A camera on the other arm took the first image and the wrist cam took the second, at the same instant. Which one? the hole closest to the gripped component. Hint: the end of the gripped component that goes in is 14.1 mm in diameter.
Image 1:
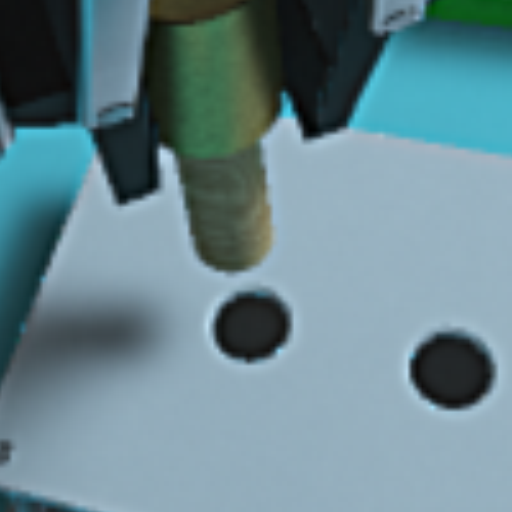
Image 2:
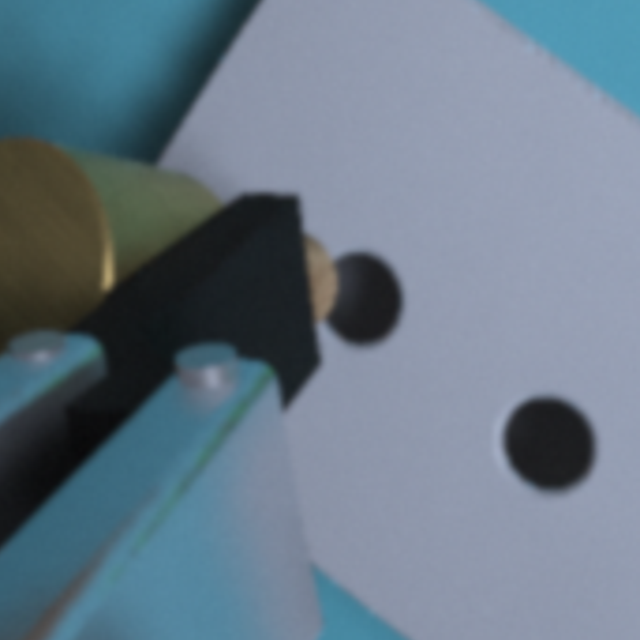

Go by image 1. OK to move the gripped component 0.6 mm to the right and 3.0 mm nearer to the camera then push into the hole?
Not yet. Swing the gripped component's back end 3° nearer to the camera, pivoting on its leading end. Then make that move, and slide it straight in.
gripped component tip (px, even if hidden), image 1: [233, 243]
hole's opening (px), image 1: [249, 323]
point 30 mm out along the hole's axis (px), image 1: [236, 236]
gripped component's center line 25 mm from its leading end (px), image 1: [219, 154]
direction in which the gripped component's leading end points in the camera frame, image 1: [0.12, 0.72, 0.68]
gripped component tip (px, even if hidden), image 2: [295, 282]
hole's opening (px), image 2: [355, 298]
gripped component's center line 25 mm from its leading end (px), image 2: [213, 276]
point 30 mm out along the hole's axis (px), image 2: [273, 307]
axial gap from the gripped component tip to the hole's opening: 22.9 mm
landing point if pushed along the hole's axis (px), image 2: [355, 278]
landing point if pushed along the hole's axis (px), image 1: [243, 309]
